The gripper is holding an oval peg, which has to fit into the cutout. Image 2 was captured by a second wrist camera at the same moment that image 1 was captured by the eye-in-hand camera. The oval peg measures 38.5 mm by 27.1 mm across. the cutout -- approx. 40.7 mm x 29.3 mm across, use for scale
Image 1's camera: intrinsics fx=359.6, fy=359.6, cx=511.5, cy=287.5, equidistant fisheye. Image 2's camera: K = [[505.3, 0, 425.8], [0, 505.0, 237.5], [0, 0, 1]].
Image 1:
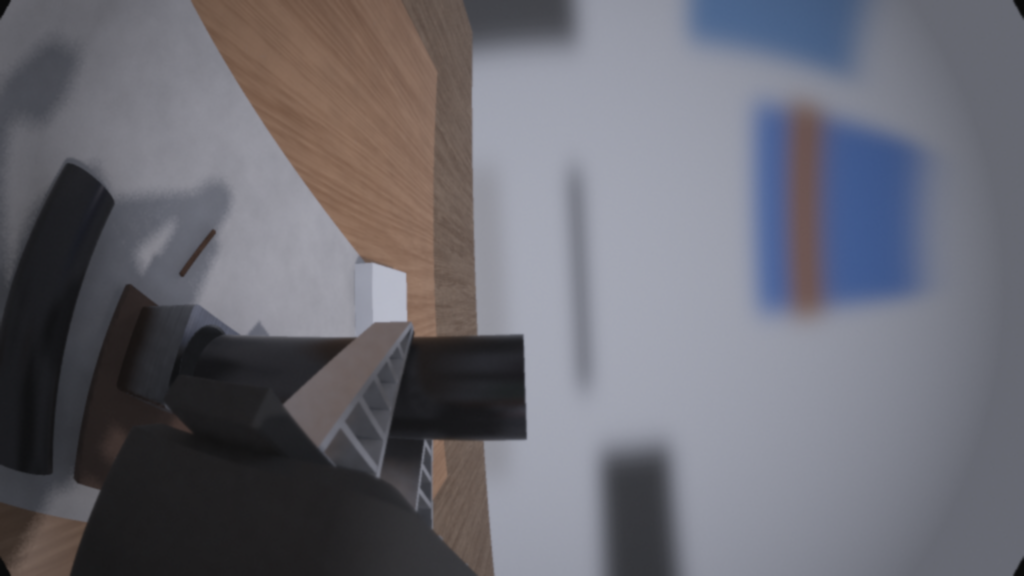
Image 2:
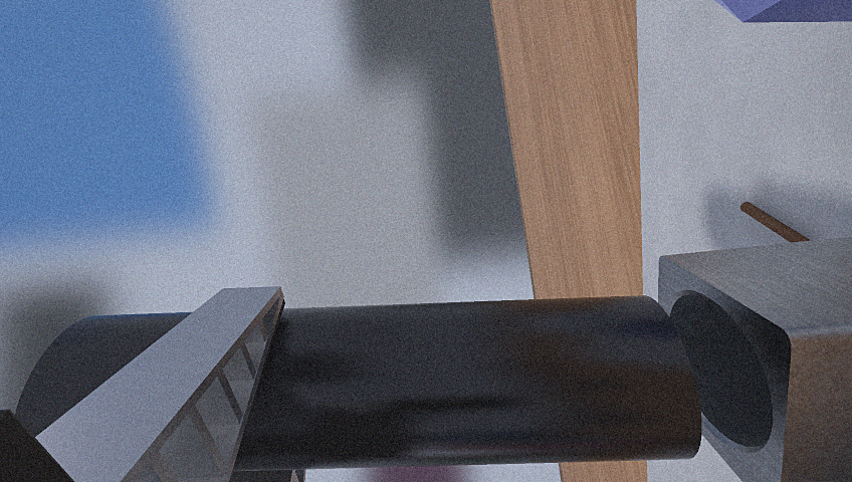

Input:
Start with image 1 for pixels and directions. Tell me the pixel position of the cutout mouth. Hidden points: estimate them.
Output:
[206, 369]
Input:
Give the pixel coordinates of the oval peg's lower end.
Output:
[219, 371]
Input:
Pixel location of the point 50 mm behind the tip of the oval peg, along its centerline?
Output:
[304, 380]
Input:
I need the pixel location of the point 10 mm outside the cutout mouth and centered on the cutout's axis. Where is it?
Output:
[218, 371]
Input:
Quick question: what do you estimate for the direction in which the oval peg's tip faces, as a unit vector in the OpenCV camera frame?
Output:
[-1.00, 0.04, 0.03]
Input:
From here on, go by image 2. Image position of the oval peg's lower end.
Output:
[660, 370]
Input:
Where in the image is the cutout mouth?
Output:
[707, 364]
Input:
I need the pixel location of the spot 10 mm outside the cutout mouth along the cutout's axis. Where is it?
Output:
[662, 369]
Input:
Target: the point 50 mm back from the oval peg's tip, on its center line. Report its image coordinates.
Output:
[433, 377]
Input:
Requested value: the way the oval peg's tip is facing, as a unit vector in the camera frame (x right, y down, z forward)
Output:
[1.00, -0.04, -0.03]
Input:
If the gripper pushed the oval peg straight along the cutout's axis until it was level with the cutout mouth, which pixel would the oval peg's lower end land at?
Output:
[708, 365]
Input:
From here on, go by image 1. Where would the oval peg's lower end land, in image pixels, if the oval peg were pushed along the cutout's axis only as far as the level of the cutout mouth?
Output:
[206, 369]
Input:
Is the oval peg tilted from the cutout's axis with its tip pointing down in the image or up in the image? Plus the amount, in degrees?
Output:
down, 1°
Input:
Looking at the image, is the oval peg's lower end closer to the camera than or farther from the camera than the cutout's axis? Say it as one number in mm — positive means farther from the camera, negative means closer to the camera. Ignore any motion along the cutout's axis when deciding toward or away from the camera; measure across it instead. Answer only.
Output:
-0.1
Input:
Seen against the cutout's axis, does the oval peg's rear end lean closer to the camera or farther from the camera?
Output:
farther
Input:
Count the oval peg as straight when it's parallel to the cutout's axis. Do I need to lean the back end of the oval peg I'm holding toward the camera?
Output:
Yes.
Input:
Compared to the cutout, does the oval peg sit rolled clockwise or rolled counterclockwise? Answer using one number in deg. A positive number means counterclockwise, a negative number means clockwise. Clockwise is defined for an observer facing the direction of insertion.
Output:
-22
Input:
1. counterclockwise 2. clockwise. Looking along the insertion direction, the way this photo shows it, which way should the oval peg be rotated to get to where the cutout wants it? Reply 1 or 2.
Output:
1
